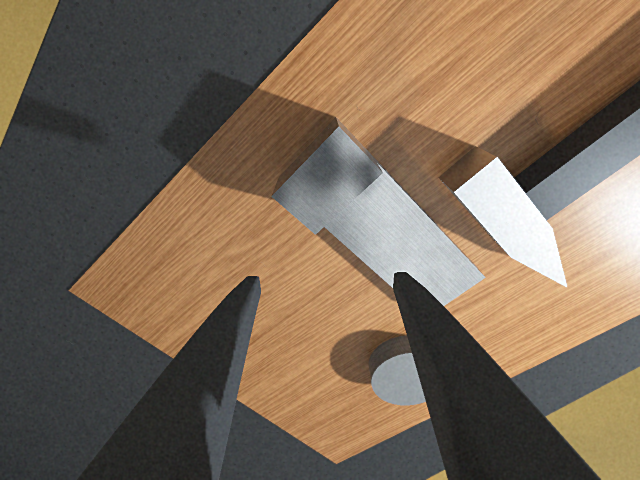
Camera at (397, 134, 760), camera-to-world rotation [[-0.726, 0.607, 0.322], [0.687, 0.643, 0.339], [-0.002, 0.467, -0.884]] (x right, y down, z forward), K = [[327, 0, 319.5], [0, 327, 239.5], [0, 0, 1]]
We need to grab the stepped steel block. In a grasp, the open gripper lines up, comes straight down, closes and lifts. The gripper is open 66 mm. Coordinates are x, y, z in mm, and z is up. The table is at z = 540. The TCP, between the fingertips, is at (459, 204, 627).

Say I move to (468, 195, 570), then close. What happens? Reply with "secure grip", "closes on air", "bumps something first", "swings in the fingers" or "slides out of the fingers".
slides out of the fingers

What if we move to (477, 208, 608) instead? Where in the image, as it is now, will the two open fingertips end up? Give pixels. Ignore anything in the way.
(249, 286) and (365, 283)

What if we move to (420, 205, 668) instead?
(317, 290) and (507, 285)

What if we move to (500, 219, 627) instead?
(230, 341) and (350, 338)
